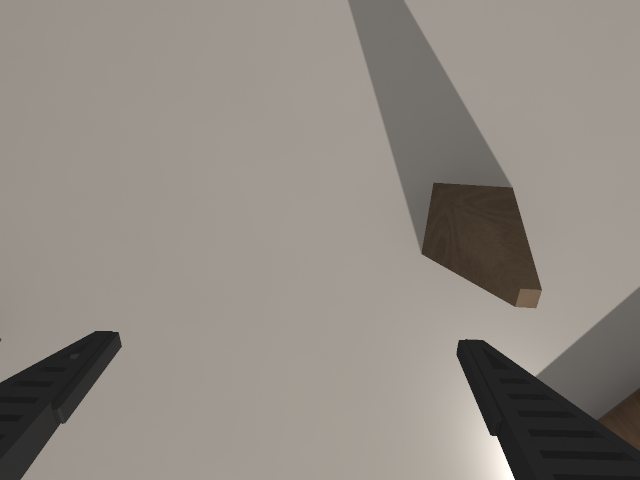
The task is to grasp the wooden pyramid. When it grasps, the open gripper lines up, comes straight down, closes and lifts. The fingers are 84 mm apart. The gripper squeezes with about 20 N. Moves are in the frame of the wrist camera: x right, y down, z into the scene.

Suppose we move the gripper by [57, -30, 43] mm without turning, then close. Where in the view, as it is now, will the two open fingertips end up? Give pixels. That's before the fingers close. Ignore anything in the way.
[339, 226] and [577, 230]

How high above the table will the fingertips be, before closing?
20 mm

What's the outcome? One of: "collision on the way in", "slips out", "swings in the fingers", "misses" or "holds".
holds

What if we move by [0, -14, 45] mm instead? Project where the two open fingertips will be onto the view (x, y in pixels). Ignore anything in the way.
[181, 268] and [414, 273]

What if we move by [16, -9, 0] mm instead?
[185, 301] and [522, 308]

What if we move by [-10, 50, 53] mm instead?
[160, 436] and [382, 443]

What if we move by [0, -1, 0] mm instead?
[123, 333] and [458, 341]

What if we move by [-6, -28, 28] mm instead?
[144, 229] and [408, 234]

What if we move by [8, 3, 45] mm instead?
[204, 316] and [437, 321]

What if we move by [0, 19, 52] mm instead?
[187, 354] and [410, 360]
